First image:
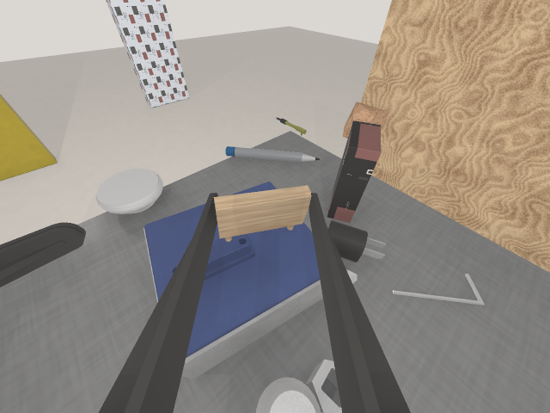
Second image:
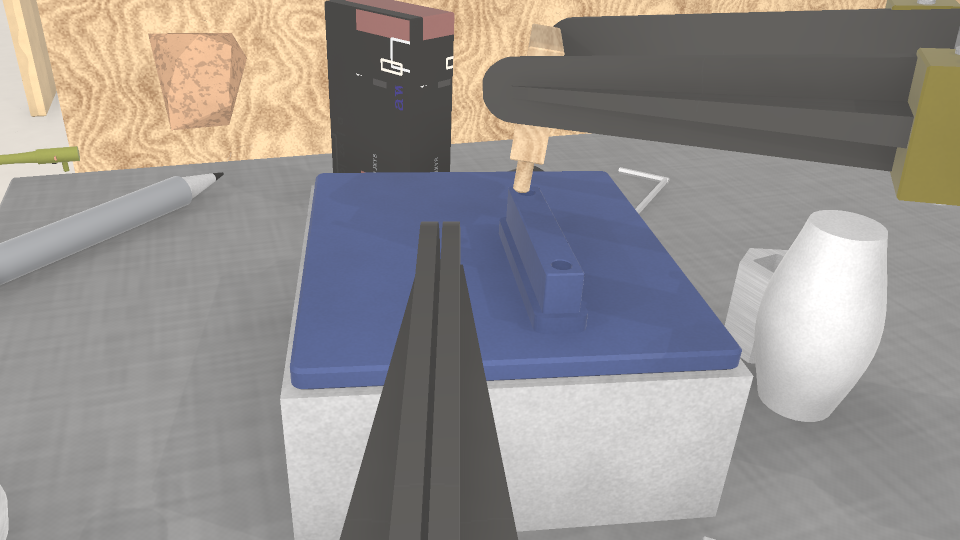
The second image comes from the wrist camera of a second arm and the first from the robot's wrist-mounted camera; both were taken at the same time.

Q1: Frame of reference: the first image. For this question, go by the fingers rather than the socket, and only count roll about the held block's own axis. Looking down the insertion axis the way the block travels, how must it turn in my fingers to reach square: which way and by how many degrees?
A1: Clockwise, 16 degrees
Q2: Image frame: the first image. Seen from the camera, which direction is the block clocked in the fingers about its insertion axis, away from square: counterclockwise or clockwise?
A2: counterclockwise
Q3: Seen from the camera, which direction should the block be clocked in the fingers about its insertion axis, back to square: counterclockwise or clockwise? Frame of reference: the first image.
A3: clockwise
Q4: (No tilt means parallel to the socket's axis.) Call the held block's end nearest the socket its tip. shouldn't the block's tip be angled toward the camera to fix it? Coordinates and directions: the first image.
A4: yes
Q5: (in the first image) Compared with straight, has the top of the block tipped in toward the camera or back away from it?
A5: It has tipped 5 degrees in toward the camera.
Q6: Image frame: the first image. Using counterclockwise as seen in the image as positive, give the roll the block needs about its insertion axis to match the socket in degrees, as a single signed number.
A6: 13
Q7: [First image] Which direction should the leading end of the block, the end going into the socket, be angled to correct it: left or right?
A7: right
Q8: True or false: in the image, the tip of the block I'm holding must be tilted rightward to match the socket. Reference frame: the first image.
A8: True
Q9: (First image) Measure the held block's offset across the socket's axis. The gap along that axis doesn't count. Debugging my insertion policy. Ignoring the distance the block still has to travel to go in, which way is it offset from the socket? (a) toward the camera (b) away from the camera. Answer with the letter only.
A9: b
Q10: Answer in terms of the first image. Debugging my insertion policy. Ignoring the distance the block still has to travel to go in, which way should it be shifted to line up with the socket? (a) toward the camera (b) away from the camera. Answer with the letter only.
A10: a
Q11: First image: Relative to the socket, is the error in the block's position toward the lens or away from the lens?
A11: Away from the lens
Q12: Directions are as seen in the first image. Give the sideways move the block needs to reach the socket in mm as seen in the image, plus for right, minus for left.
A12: -35.1 mm
